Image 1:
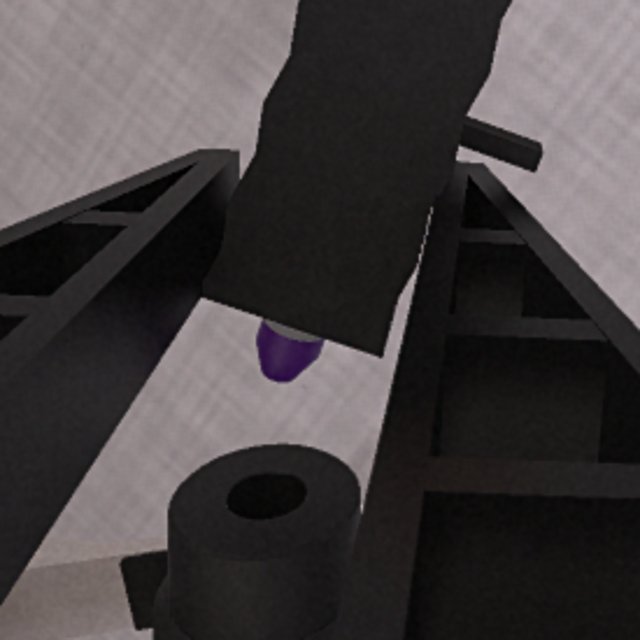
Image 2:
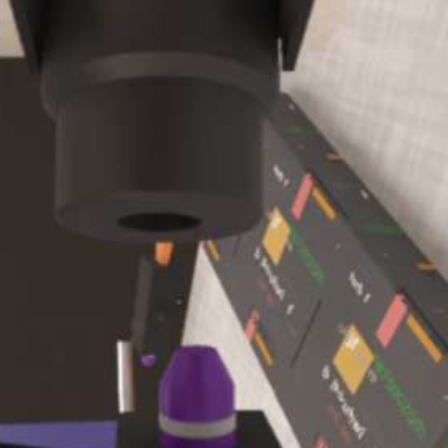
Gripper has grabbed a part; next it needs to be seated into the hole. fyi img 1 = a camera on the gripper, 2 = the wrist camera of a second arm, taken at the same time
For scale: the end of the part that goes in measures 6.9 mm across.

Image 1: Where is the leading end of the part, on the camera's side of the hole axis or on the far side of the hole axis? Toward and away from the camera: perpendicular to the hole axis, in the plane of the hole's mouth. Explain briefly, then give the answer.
Image 1: tip at (277, 373), hole at (266, 494)
Image 2: tip at (197, 349), hole at (158, 223)
Let g be the gap along the axis, d the offset away from image 1's camera, and s the offset to the right in image 1
s ≈ 0.9 mm
In image 1 it looks 11.6 mm out along the axis: 0.83 g + 0.56 d = 11.6
In image 2 it looks 3.6 mm across the axis (right is positive): 0.98 d + 0.2 s = 3.6
Solving: g = 11.6 mm, d = 3.5 mm
=> Far side
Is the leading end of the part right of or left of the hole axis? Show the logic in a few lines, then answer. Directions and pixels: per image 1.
Tip at (277, 373), hole at (266, 494)
Gap along the axis ≈ 11.6 mm
Pushed straight in, it lands at (276, 473)
Its miss has a component of 9.2 px right
Scale that way ≈ 9.88 px/mm
Offset = 9.2 / 9.88 = 0.9 mm
=> Right
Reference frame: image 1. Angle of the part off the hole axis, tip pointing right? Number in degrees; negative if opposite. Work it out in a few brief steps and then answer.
Tip at (277, 373)
30 mm back along its center line: (373, 111)
If it were straight, that would be at (282, 95)
The difference has a component of 91.0 px right
At about 10.15 px/mm, that's 91.0 / 10.15 = 9.0 mm
Its rear end leans asin(9.0 / 30) = 17° that way, so its tip points left
=> -17
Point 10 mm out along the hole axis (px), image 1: (268, 405)
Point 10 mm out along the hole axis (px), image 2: (157, 330)
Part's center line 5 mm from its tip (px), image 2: (197, 402)
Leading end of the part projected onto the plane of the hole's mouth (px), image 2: (197, 224)
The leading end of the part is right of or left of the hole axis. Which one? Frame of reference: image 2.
Right
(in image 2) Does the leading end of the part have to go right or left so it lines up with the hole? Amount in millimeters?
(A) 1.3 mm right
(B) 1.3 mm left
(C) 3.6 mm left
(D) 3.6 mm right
C
